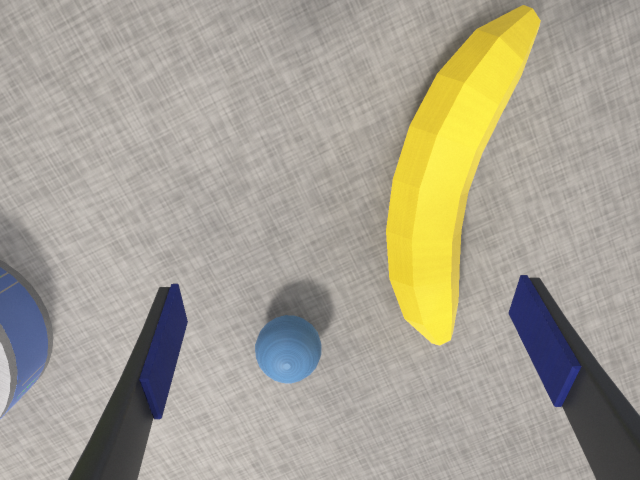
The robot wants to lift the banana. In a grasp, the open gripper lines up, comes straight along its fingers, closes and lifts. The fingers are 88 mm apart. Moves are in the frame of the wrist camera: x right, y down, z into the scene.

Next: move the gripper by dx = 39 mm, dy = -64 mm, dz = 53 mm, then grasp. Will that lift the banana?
No.

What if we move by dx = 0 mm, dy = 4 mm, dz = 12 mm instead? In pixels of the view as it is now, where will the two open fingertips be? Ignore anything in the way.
(194, 311) and (494, 303)

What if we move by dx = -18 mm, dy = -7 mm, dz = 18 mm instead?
(142, 271) and (431, 264)
